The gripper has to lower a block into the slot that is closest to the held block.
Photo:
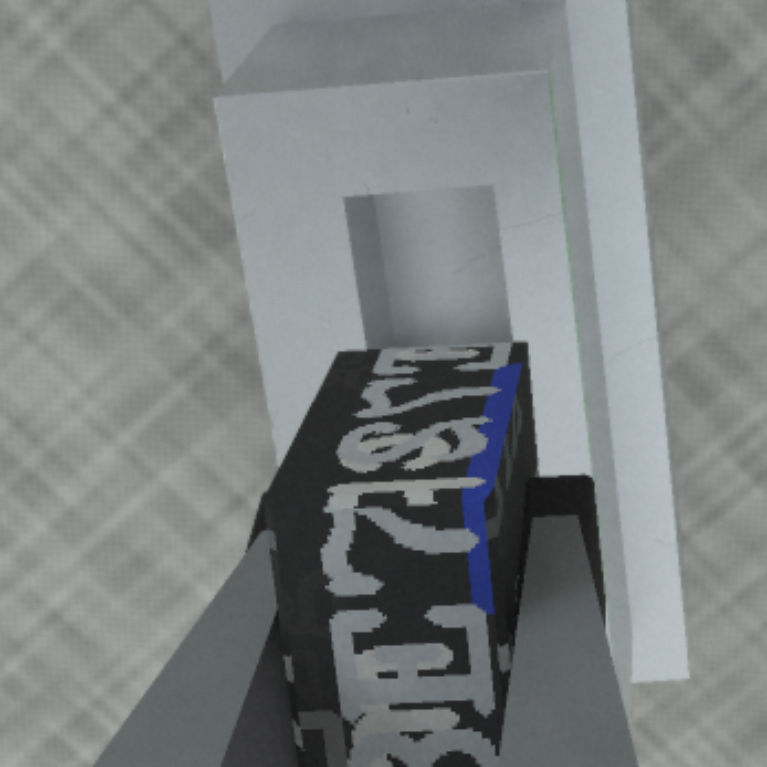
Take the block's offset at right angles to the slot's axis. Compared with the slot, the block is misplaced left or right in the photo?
Right
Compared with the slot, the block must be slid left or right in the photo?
Left
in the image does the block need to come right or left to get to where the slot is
left
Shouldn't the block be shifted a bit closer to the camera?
No
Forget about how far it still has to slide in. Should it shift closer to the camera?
No
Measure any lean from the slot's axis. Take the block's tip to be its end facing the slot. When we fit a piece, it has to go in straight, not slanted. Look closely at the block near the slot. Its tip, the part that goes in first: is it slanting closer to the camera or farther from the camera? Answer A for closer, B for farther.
B
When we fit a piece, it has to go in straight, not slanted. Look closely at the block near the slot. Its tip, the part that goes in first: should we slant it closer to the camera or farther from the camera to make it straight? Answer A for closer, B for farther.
A
